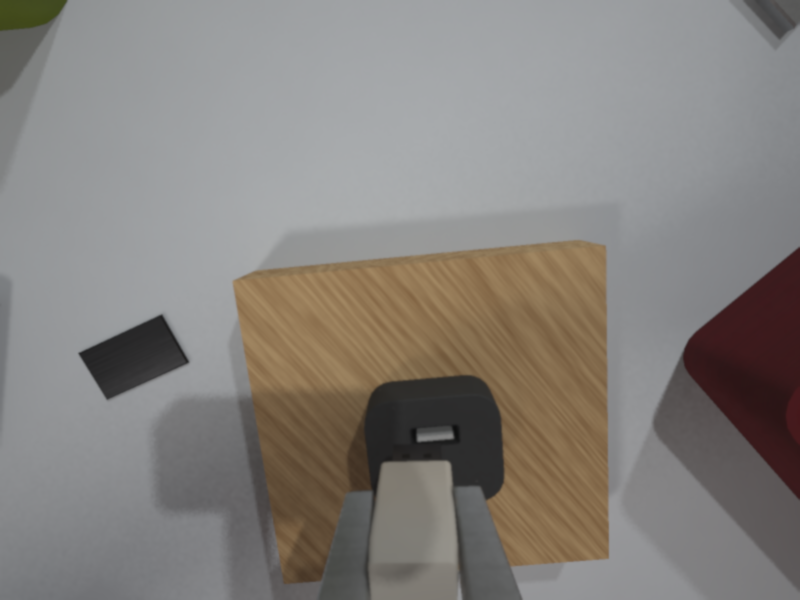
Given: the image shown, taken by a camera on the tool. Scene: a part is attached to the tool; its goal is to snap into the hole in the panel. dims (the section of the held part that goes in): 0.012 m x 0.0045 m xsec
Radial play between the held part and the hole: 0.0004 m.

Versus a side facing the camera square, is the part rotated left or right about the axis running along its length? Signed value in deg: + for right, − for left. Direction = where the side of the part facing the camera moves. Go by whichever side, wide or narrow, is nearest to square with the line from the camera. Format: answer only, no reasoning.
-5
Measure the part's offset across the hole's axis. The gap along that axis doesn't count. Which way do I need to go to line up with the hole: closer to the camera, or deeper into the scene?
Closer to the camera.
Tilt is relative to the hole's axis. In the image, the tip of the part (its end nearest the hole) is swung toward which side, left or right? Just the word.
right
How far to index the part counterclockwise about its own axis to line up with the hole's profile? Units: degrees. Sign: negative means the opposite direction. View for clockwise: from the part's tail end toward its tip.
2
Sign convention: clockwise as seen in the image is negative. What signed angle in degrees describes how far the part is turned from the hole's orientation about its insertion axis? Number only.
-2
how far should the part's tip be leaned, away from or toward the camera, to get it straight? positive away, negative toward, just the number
+3°
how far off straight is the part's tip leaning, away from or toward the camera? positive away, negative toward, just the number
-3°
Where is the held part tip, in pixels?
[417, 451]
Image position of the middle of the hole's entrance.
[435, 436]
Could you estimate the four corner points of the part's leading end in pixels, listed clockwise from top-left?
[393, 444], [440, 442], [441, 458], [394, 459]
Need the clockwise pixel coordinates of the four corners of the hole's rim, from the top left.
[410, 428], [458, 424], [459, 443], [412, 447]
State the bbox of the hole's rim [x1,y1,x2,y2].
[410, 424, 459, 447]
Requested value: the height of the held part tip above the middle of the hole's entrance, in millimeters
5 mm
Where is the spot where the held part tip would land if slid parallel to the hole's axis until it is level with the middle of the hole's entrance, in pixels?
[417, 441]
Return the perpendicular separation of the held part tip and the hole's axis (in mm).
5 mm
